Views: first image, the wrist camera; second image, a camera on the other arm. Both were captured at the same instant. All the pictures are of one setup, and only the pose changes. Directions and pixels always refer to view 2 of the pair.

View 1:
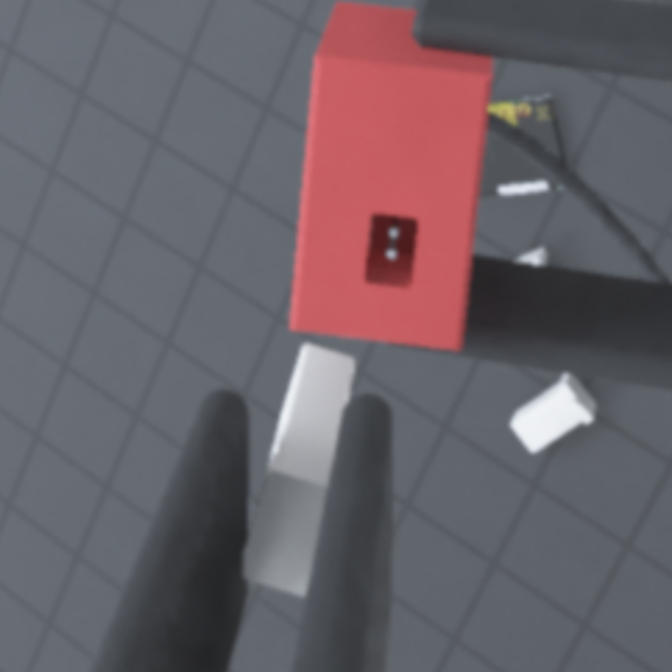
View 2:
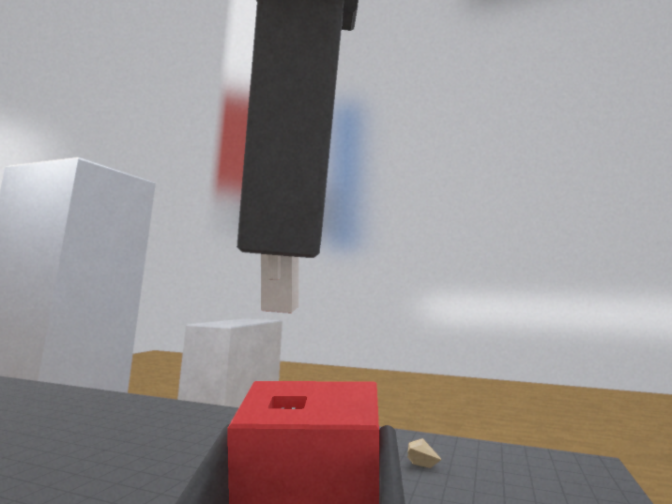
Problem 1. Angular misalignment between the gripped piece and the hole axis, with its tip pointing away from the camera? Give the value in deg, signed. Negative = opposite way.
0
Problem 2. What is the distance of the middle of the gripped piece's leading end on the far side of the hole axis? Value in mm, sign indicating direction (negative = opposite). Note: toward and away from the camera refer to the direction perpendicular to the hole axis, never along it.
5
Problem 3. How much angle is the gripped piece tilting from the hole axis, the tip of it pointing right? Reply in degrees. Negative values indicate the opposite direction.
-1

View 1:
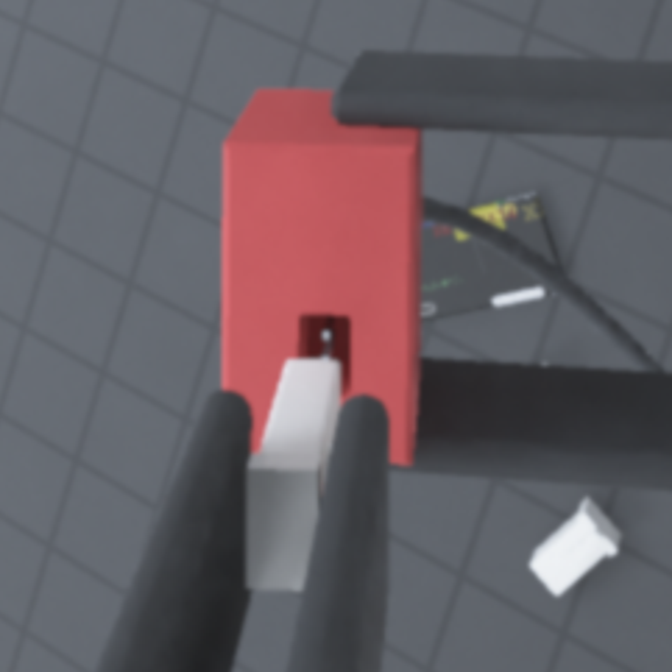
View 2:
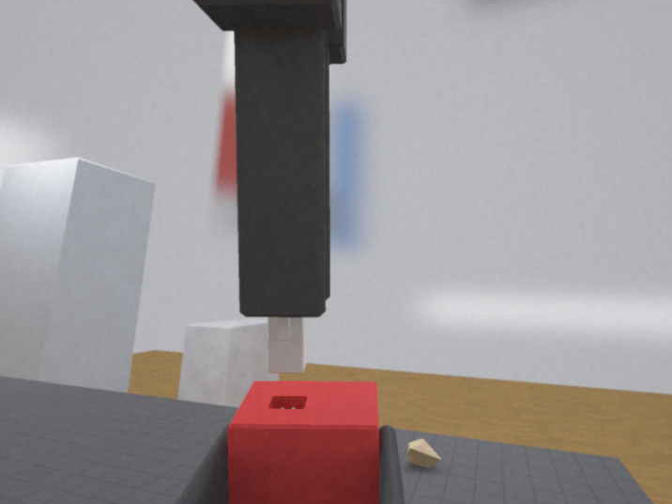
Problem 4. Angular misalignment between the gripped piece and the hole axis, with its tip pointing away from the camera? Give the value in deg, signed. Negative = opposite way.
0
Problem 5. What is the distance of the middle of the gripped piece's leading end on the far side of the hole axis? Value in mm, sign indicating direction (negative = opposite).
0
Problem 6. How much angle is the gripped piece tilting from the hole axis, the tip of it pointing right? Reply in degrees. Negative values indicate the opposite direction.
0

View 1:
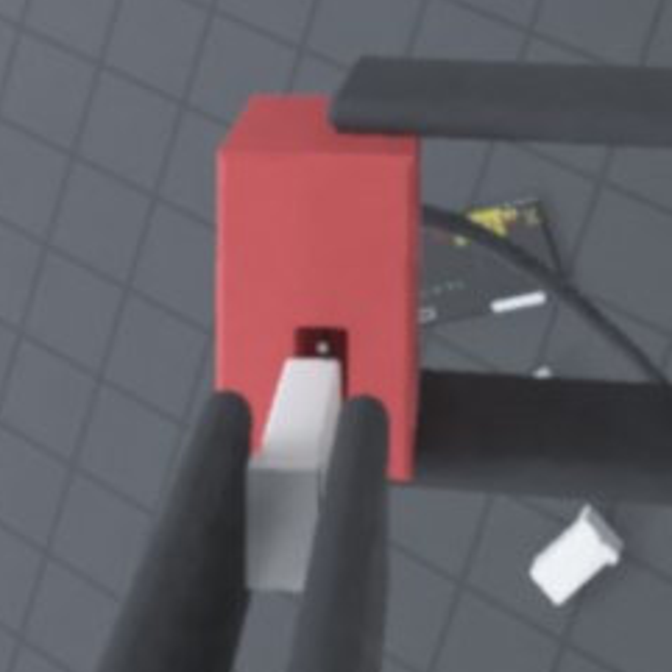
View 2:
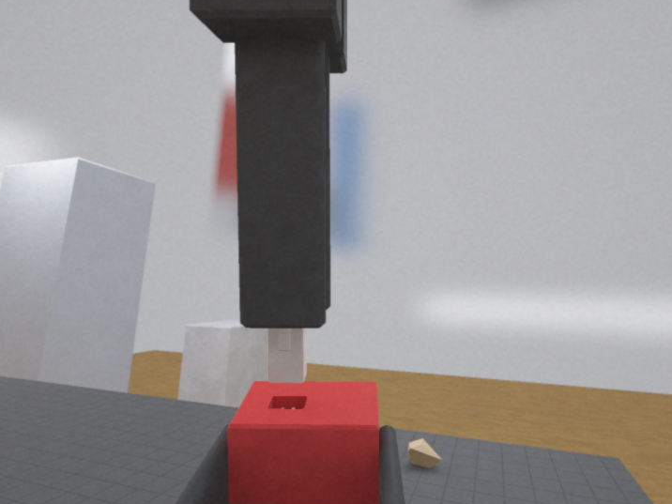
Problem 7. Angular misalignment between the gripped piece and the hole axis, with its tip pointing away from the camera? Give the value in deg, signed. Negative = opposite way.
0
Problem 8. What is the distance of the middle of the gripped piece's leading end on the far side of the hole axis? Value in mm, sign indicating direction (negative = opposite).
0
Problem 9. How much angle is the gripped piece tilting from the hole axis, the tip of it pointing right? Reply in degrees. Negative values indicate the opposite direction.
0

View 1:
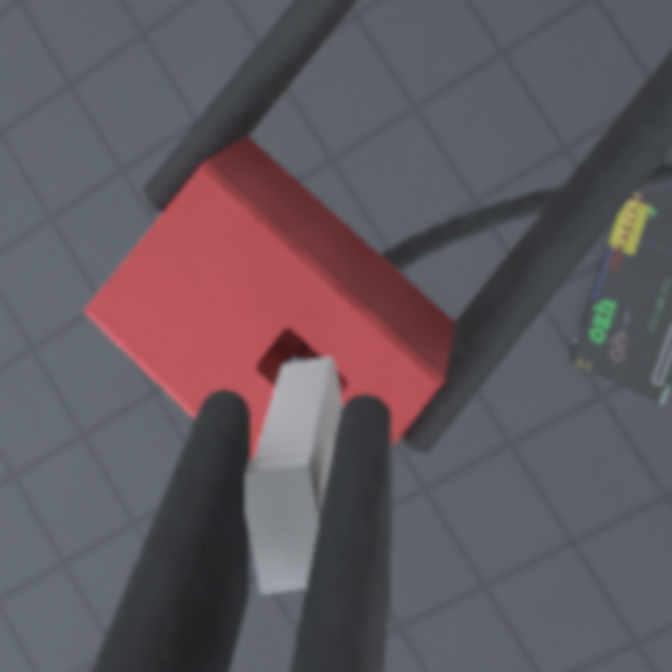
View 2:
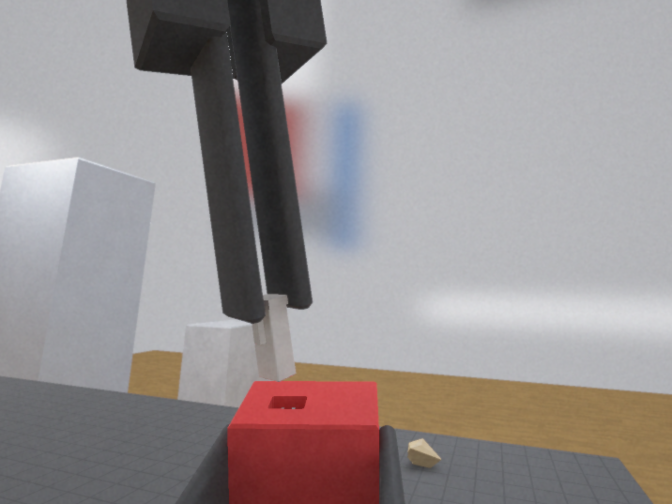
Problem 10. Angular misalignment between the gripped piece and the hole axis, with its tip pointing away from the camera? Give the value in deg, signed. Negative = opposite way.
-8
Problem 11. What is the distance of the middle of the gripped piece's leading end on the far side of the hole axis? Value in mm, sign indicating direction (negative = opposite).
-1
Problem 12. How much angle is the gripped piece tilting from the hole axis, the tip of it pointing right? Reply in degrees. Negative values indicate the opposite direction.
7
